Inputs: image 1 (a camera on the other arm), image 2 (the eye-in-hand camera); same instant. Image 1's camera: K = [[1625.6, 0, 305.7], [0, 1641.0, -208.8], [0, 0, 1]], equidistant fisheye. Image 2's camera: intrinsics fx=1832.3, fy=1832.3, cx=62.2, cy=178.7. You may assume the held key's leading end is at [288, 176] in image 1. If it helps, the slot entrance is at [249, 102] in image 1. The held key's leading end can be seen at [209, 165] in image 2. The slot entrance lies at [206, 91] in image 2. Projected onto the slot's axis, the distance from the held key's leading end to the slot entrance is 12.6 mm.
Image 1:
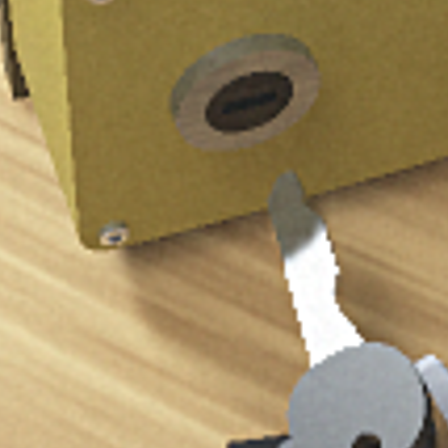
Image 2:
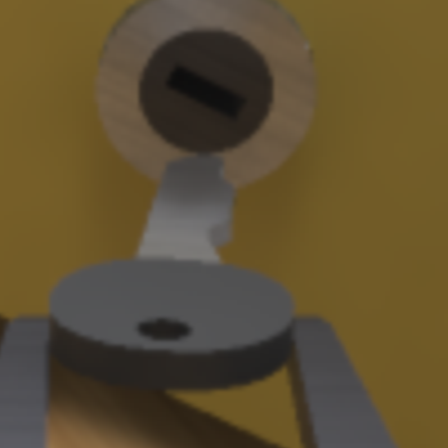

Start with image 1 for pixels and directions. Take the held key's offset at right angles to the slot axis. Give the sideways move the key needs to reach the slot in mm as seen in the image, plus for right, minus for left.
-1 mm
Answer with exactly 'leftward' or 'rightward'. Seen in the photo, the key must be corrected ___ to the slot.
leftward
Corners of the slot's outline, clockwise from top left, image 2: [176, 63], [247, 98], [235, 120], [164, 85]
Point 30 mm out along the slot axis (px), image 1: [325, 271]
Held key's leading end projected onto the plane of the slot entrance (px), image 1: [257, 109]
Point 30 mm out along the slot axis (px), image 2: [210, 218]
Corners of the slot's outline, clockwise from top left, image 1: [223, 103], [276, 89], [275, 101], [222, 114]
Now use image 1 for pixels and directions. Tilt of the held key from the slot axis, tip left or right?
Right
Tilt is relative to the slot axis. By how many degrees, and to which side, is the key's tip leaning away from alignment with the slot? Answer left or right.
6 degrees, right
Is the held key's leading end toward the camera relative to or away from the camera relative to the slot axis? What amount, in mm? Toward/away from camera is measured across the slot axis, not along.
Away, 2 mm
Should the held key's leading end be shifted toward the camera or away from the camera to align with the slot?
Toward
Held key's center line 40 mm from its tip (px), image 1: [361, 421]
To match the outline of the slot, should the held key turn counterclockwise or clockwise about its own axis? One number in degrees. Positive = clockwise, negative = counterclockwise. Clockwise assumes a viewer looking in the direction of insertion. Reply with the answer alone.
+26
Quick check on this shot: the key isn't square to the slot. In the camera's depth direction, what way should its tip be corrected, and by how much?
Toward the camera, 5°
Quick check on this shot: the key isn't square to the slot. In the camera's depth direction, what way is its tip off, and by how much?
Away from the camera, 5°
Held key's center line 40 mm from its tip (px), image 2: [169, 326]
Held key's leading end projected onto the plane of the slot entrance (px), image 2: [208, 115]
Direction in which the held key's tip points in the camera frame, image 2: [0.15, -0.31, 0.94]
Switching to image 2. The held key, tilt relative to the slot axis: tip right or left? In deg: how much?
Right, 5 degrees
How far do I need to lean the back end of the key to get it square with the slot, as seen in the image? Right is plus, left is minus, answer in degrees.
5°
